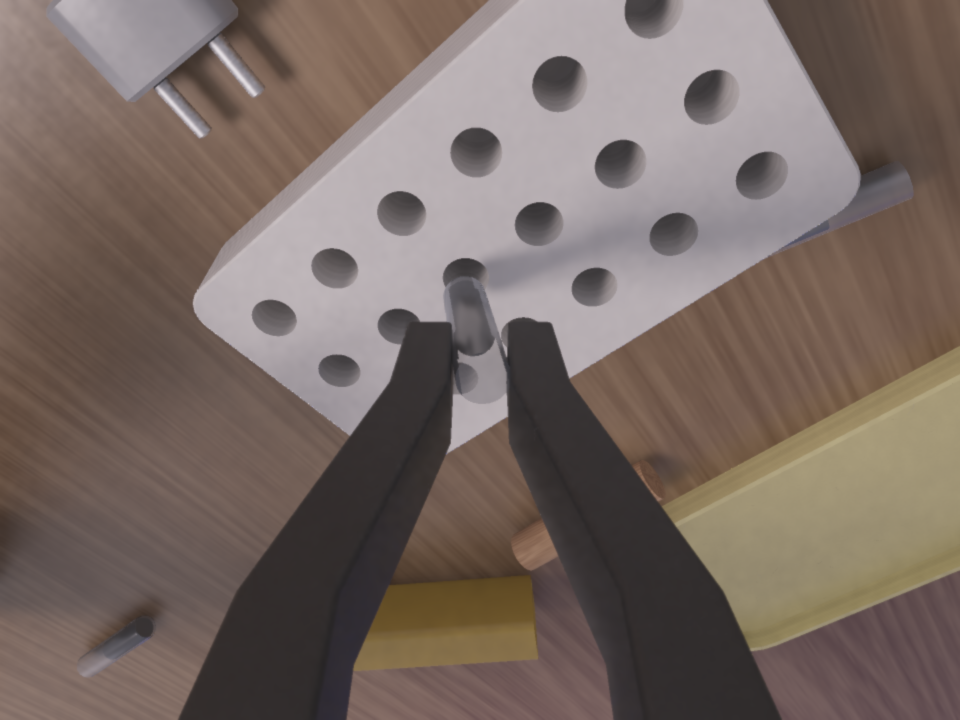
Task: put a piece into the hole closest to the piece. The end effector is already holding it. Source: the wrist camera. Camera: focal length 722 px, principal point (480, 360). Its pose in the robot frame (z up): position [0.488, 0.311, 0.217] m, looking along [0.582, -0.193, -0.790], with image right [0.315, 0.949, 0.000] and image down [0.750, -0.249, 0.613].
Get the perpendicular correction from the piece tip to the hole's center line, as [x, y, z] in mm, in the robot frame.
[-0.4, 0.4, 0.0]
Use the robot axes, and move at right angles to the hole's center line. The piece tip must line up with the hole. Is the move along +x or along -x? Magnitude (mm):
-x, 0.4 mm
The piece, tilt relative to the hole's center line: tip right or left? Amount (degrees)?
Left, 5°
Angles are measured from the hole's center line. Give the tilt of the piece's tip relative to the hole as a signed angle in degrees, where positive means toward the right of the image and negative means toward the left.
-5°
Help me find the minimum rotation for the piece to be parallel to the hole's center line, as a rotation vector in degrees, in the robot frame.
[10, 11, 0]
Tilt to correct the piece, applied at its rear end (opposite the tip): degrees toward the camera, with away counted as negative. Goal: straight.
-14°
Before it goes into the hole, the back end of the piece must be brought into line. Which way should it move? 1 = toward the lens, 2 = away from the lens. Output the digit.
2
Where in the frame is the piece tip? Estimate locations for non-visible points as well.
(464, 295)
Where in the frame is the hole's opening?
(465, 278)
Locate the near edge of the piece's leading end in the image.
(464, 277)
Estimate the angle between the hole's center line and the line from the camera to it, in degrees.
31°
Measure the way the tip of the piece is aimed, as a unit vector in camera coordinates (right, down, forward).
[-0.09, -0.40, 0.91]
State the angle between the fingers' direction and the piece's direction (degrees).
15°
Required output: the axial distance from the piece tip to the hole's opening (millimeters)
7.9 mm
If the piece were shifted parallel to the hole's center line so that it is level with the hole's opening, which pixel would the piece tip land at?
(464, 279)
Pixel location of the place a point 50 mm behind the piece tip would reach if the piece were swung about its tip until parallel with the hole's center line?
(460, 428)
